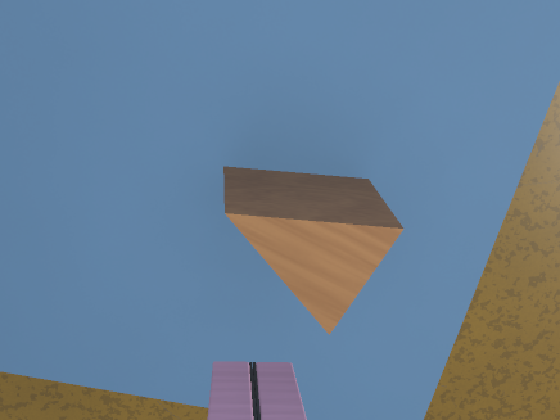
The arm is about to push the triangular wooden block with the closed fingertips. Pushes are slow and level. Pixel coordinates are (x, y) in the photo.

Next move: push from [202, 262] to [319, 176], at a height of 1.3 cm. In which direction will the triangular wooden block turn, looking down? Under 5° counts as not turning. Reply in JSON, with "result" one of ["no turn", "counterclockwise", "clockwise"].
{"result": "clockwise"}
